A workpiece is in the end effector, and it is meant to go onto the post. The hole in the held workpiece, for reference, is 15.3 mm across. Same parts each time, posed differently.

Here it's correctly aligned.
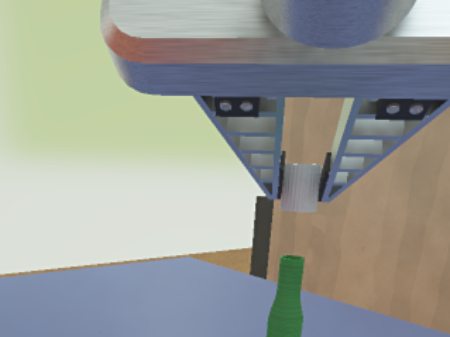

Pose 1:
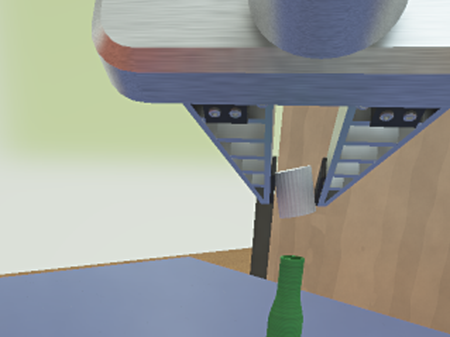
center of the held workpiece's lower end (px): [297, 214]

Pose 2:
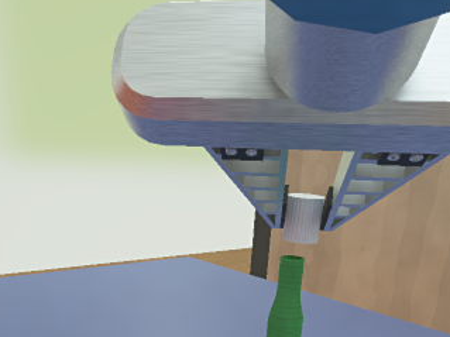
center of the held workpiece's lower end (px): [299, 239]

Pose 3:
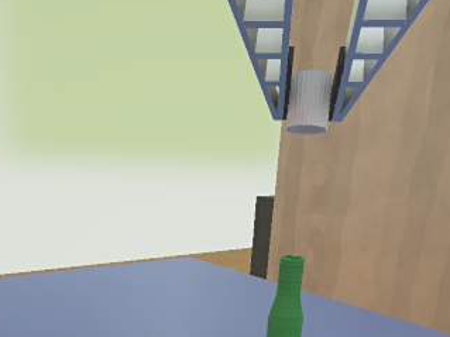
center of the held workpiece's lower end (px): [306, 129]

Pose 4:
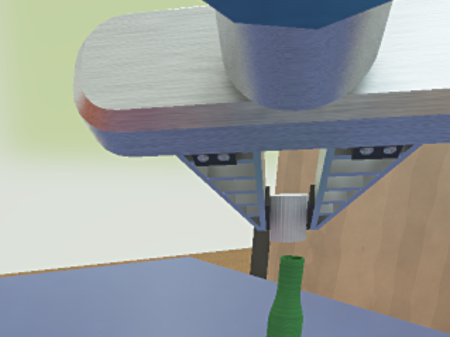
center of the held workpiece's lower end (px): [287, 239]

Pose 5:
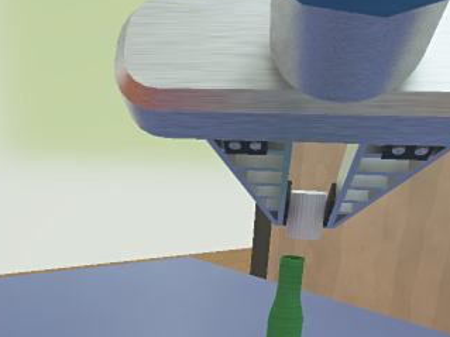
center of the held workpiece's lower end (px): [303, 236]
